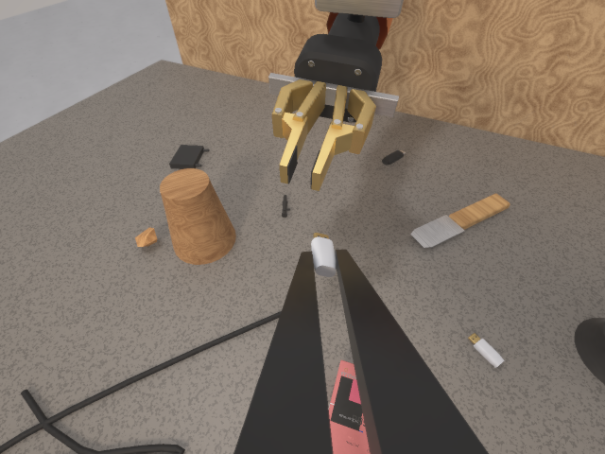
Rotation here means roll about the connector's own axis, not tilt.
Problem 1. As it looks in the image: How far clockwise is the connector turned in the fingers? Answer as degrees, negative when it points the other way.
19.2
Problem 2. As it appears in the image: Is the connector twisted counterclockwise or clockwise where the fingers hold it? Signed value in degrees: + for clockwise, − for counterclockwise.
19.2
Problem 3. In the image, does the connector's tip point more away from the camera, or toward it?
Away
